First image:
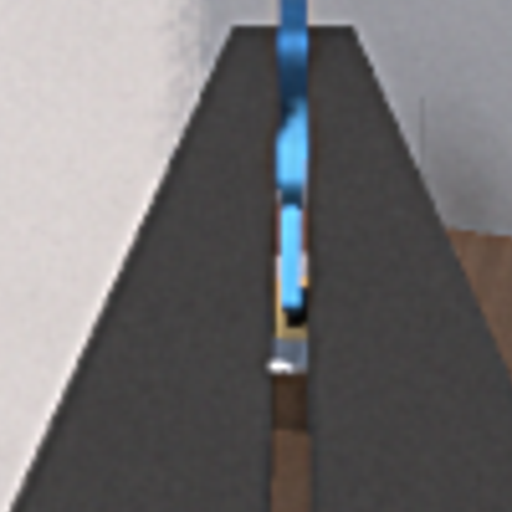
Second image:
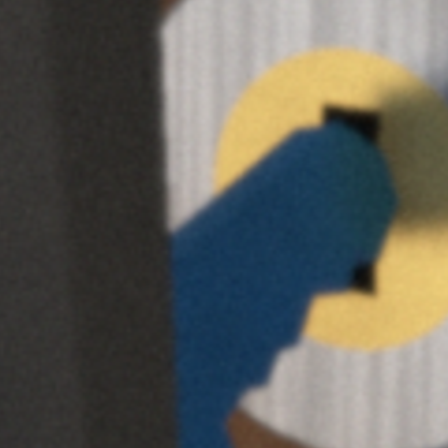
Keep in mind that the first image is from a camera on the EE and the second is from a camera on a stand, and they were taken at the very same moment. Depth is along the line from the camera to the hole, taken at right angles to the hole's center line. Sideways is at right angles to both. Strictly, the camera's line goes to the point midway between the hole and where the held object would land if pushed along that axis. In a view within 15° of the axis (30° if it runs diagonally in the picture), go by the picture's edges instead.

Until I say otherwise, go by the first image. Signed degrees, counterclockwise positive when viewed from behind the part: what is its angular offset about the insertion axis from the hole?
+14

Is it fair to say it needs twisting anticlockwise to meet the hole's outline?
No

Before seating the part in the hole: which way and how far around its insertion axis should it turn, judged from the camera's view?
clockwise 14°

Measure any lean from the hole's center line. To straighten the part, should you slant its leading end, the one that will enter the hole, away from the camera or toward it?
away

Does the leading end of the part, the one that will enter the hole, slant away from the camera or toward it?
toward

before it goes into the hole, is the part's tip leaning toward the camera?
yes

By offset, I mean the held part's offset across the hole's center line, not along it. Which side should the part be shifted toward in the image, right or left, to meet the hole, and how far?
Right, 1.4 mm

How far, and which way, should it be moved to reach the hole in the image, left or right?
1.4 mm right

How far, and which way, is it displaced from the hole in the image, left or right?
1.4 mm left

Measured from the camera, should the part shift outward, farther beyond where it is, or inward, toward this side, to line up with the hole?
Outward

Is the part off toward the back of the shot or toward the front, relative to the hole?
Toward the front
